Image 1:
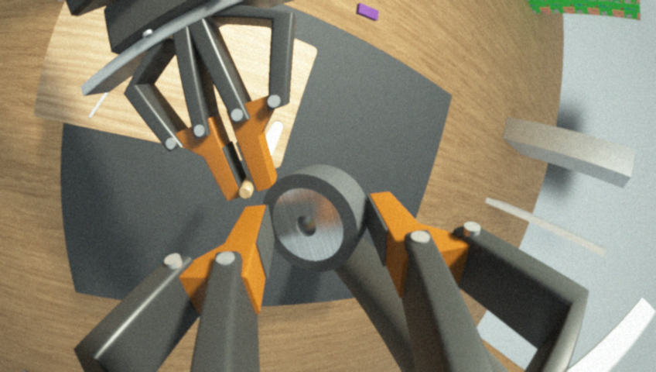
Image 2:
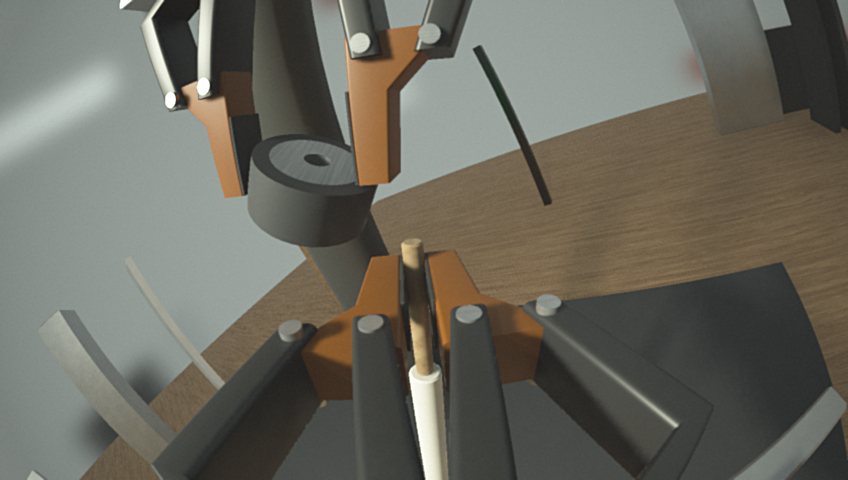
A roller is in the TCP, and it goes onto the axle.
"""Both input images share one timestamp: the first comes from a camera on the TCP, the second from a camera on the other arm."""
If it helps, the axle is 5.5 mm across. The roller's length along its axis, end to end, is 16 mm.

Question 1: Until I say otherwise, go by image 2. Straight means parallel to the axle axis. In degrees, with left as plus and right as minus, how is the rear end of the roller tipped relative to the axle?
-20°
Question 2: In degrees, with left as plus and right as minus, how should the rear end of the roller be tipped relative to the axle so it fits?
+20°
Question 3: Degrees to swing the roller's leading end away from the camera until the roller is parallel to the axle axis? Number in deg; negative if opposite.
-20
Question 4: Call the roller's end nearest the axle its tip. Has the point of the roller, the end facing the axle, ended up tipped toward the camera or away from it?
Away from it
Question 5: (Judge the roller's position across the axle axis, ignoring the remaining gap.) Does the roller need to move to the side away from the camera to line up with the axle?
No
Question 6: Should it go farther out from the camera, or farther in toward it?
Farther in toward the camera, 17.9 mm.
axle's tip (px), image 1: (244, 193)
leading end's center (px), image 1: (324, 209)
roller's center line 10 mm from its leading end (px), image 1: (313, 219)
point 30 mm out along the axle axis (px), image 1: (226, 236)
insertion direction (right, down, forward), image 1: [-0.09, -0.41, 0.91]
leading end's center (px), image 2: (307, 209)
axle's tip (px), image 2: (412, 241)
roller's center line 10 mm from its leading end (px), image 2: (313, 179)
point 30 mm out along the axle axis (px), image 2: (400, 119)
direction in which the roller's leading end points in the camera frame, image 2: [-0.34, 0.77, 0.54]
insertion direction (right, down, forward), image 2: [0.08, 0.93, 0.36]
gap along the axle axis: 8.0 mm
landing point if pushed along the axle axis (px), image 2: (312, 235)
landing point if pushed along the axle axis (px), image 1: (322, 200)
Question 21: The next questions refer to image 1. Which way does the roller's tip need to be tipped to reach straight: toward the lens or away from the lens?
Toward the lens, by 2°.
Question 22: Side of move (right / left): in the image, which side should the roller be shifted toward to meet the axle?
Left
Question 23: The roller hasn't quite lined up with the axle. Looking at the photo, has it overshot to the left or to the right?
It has overshot to the right.
